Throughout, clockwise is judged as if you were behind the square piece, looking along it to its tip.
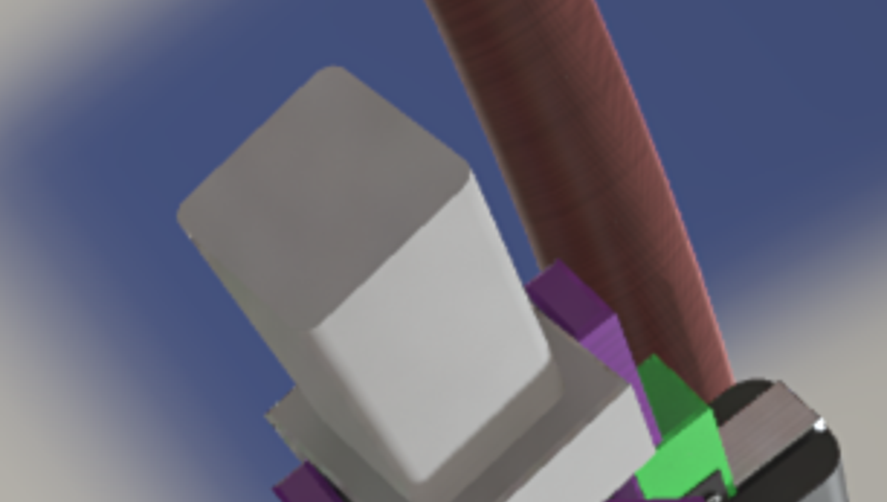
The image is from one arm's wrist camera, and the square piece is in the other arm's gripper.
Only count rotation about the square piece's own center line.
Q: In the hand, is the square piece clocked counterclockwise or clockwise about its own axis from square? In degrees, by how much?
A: 5.6° clockwise
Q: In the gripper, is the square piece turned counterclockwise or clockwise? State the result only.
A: clockwise
